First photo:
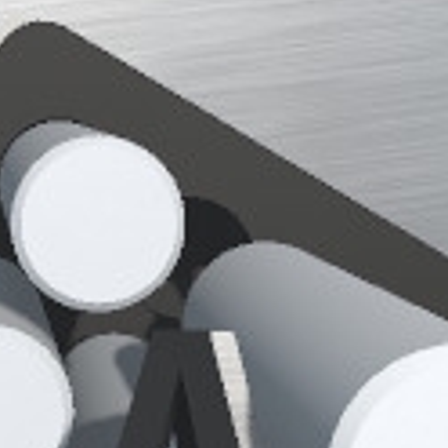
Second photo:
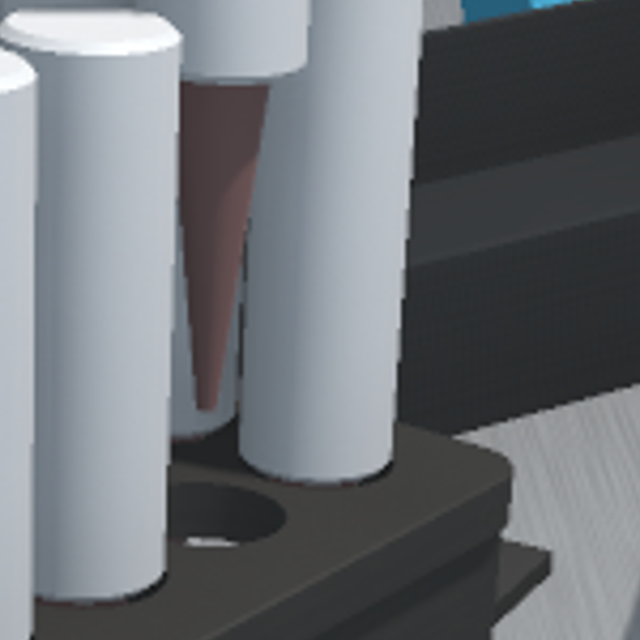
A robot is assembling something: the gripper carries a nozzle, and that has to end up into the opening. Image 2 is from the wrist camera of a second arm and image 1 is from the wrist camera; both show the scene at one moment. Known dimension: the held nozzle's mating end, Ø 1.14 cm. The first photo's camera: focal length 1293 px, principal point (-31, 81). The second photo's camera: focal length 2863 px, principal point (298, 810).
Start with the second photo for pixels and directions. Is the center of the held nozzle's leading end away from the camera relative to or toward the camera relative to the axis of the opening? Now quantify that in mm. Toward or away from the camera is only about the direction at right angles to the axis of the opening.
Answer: away, 0.7 mm
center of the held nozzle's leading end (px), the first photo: (201, 275)
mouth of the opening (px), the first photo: (190, 261)
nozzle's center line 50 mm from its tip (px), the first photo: (289, 345)
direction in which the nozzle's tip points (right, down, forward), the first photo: [0.00, 0.01, 1.00]
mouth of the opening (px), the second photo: (203, 513)
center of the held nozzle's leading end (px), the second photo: (205, 408)
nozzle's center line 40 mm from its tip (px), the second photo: (220, 50)
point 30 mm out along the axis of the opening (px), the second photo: (212, 257)
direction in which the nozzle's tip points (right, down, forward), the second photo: [-0.05, 0.88, 0.46]
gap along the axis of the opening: 12.4 mm
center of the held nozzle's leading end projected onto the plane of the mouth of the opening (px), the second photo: (202, 511)
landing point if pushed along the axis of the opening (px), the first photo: (186, 263)
